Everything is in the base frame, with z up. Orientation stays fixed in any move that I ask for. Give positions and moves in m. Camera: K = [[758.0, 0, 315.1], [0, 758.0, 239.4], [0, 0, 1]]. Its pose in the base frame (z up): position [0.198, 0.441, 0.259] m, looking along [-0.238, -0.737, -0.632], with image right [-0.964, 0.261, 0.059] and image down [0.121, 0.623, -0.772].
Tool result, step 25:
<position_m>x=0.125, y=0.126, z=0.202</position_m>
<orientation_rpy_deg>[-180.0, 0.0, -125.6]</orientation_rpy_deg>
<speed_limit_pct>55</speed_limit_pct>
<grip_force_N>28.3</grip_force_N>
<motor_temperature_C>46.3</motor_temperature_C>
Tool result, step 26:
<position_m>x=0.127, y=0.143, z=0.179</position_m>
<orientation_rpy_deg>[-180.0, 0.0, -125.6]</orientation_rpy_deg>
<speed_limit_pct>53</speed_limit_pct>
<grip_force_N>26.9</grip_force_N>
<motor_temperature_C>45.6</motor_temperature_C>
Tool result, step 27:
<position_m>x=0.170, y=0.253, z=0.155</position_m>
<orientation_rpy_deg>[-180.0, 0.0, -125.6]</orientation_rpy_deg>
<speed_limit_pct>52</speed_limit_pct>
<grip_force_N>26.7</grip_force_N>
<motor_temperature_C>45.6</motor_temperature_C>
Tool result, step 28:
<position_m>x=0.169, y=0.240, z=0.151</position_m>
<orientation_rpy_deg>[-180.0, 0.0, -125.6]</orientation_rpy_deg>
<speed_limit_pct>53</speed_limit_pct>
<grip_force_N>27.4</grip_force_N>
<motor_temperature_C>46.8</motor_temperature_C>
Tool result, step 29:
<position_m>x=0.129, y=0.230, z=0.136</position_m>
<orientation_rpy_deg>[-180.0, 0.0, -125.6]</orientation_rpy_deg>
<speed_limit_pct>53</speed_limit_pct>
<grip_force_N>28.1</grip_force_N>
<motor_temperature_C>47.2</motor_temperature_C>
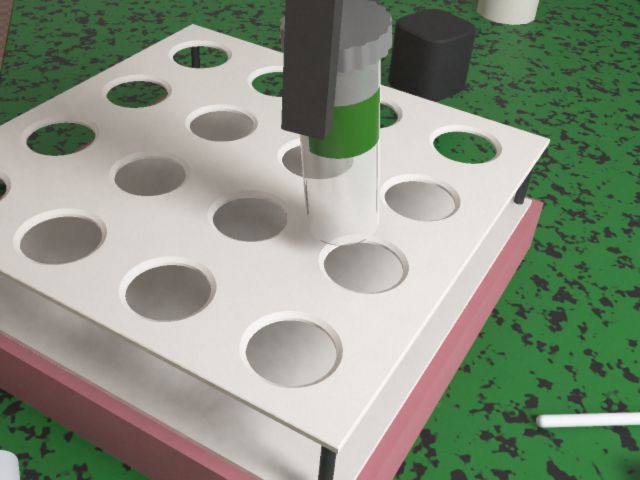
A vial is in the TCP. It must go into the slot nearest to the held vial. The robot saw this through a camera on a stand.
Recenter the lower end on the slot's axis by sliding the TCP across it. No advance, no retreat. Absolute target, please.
x=0.123, y=0.242, z=0.136
